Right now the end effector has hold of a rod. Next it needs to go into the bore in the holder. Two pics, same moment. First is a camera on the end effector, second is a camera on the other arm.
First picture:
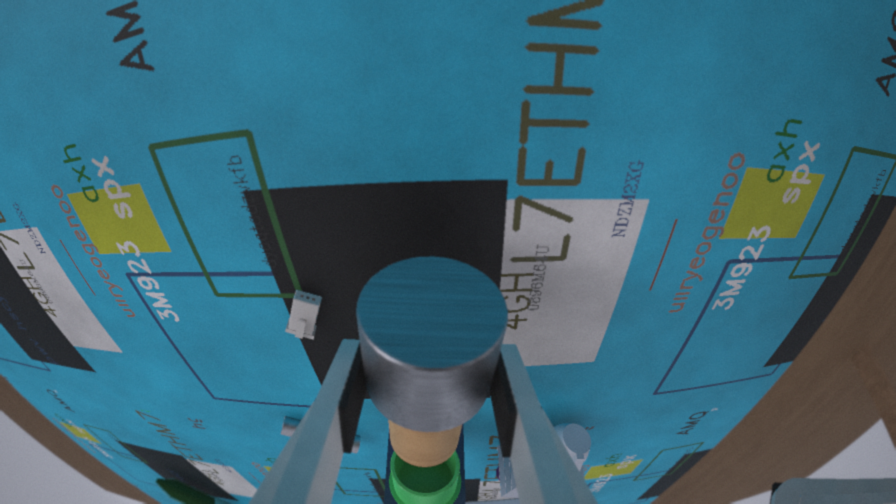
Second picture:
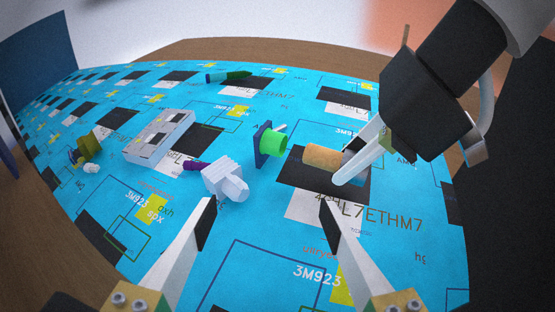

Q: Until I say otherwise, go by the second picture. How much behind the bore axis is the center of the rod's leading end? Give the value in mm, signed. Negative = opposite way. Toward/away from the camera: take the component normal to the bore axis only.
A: 0.5
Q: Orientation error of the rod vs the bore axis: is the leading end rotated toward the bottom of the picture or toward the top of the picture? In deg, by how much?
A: Up, 1 degree
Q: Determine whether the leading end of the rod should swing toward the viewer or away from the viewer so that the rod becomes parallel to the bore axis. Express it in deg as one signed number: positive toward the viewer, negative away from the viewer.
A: 1
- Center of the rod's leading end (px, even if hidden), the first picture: x=424, y=437
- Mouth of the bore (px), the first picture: x=425, y=464
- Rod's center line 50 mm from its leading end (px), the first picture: x=429, y=360
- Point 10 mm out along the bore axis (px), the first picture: x=425, y=455
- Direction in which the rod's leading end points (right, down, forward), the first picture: [-0.07, 0.75, 0.66]
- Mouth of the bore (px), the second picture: x=283, y=146
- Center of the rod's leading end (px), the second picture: x=305, y=152
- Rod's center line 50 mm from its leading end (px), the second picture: x=348, y=165
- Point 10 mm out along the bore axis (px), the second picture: x=291, y=148
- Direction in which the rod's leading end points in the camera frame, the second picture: [-0.90, -0.29, 0.32]
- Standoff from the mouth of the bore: 26.5 mm
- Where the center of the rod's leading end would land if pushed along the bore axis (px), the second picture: x=283, y=146
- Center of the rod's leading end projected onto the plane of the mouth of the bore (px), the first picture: x=424, y=463
